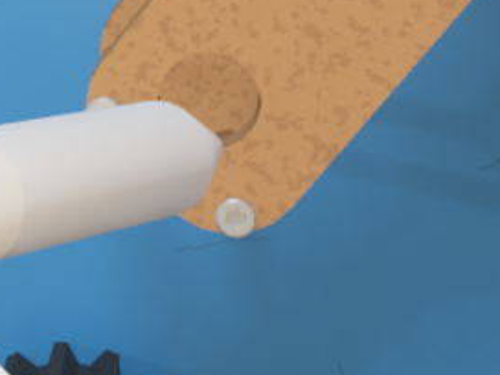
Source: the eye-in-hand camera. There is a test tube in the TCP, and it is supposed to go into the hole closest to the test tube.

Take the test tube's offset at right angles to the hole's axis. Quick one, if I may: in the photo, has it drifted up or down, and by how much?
Up, 1.4 mm

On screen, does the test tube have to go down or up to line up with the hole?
Down

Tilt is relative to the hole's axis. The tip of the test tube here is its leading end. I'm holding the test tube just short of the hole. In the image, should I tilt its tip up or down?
Up

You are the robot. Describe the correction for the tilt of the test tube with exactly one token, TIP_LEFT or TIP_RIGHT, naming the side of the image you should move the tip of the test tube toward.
TIP_LEFT
